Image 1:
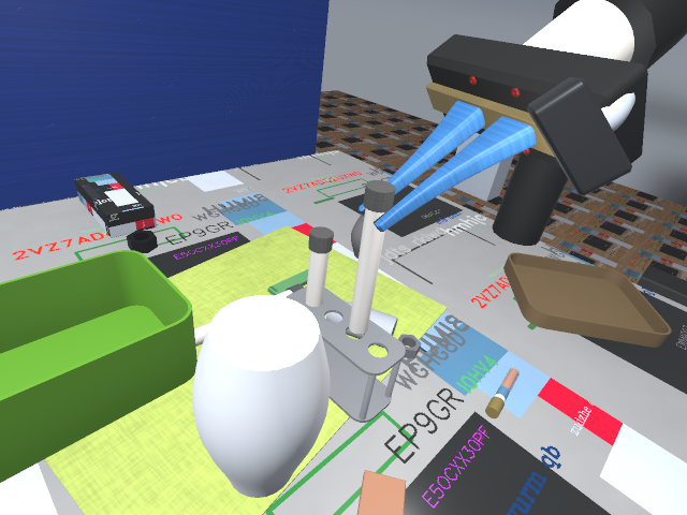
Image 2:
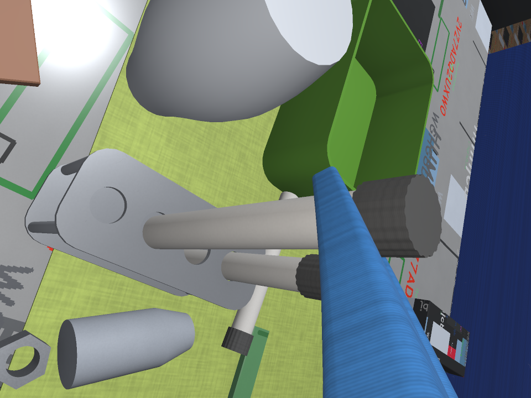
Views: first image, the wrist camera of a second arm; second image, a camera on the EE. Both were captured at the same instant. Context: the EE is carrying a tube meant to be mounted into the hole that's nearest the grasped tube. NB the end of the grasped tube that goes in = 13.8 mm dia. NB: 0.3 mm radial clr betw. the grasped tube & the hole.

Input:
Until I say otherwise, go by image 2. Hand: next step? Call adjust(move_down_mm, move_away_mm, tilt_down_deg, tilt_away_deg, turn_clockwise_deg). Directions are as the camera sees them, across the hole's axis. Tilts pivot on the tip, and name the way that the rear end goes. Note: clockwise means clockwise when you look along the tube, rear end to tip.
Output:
adjust(-1.5, 1.4, 2, -1, 0)

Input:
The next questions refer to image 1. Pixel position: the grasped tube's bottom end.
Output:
x=358, y=328

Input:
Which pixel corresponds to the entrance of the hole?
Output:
x=355, y=332

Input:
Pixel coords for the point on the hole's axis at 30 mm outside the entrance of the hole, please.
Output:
x=361, y=300

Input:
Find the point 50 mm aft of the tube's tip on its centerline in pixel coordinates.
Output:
x=366, y=273

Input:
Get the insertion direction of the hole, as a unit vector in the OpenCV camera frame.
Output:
[-0.13, 0.84, 0.53]

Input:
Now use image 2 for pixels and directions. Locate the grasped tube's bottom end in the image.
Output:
x=157, y=232

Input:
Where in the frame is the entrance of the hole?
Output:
x=156, y=228

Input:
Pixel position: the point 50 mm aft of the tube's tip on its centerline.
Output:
x=233, y=227

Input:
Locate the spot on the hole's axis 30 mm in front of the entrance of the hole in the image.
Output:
x=195, y=229

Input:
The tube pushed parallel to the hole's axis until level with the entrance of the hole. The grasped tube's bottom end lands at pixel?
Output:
x=153, y=232

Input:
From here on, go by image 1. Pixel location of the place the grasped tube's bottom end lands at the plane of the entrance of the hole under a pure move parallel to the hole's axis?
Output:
x=357, y=331
